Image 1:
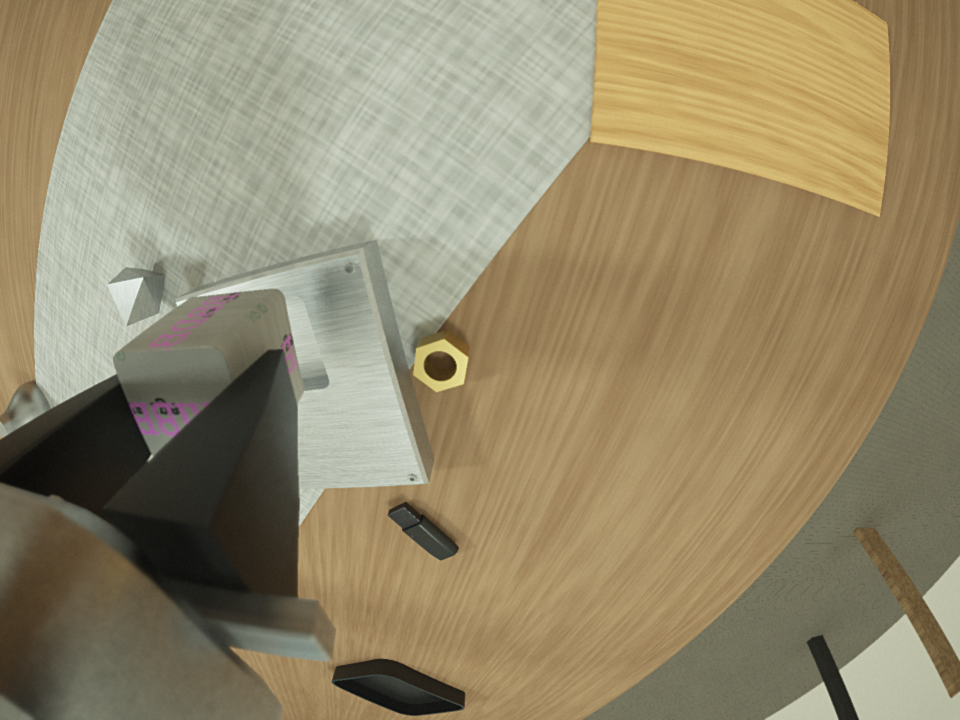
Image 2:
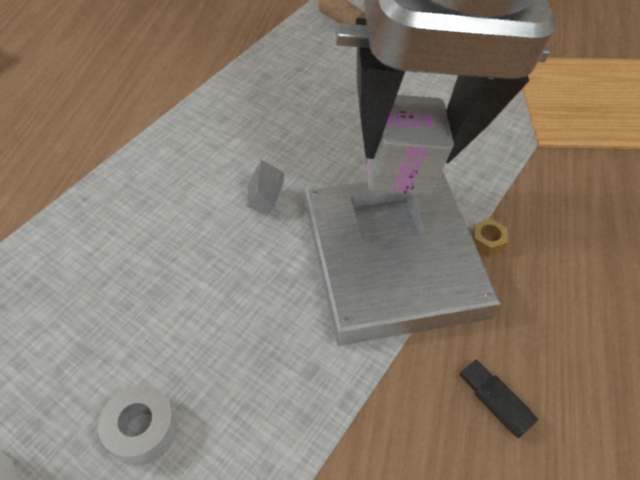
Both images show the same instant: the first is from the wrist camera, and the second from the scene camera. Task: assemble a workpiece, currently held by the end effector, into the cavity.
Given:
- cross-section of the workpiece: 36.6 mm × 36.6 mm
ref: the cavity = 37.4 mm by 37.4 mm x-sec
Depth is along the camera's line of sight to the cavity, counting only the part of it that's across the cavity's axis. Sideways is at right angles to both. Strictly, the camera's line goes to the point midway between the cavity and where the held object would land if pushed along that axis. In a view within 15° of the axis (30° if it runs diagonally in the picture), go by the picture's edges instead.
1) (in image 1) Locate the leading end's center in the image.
[243, 347]
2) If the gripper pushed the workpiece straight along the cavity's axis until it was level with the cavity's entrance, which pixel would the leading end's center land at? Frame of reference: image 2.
[392, 198]
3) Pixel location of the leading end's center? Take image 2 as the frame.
[397, 168]
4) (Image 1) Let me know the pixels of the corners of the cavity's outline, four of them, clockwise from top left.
[223, 312], [301, 294], [332, 387], [255, 396]
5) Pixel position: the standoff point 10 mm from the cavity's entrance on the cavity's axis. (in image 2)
[388, 203]
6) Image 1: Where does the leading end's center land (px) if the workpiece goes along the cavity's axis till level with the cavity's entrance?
[280, 318]
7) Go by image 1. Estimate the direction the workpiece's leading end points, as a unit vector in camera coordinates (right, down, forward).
[-0.08, -0.45, 0.89]
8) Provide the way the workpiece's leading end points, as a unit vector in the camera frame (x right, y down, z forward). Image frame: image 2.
[-0.12, 0.56, 0.82]
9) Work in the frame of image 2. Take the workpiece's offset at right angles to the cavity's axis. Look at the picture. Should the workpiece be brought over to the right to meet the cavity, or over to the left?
left
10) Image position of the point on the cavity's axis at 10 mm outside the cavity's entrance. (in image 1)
[263, 361]
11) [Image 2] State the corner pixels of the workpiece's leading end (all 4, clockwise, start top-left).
[363, 143], [424, 147], [433, 195], [368, 192]
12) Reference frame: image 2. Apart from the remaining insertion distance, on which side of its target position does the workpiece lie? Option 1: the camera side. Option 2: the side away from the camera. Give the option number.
2
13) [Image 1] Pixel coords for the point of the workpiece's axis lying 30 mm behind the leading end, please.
[199, 398]
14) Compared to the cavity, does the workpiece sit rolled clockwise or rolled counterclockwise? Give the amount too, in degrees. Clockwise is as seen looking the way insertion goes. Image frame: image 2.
clockwise, 9°
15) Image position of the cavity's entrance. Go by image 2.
[387, 214]
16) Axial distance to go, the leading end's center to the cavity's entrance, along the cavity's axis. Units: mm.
25.9 mm
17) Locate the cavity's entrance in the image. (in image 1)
[275, 349]
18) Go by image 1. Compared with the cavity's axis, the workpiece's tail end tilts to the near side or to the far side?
near side
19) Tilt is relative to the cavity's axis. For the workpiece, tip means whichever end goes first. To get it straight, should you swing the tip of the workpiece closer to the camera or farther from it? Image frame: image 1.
closer
